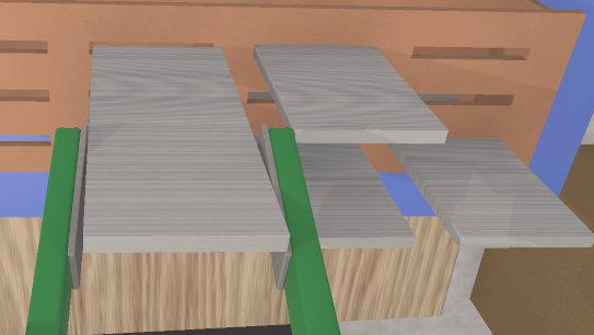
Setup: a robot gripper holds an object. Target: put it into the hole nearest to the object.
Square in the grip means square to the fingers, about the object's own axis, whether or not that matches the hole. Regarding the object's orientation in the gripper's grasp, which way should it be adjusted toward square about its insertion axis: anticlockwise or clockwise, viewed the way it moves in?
Anticlockwise
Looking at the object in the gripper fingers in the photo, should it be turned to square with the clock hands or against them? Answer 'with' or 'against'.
against
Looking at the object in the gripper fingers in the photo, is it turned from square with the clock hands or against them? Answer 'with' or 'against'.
with
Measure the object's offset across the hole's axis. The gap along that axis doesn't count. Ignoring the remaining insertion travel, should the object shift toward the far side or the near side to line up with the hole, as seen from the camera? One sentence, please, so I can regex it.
It should shift toward the far side.
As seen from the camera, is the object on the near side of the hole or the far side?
near
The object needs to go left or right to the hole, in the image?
Left
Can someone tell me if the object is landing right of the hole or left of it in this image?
It's landing right of it.
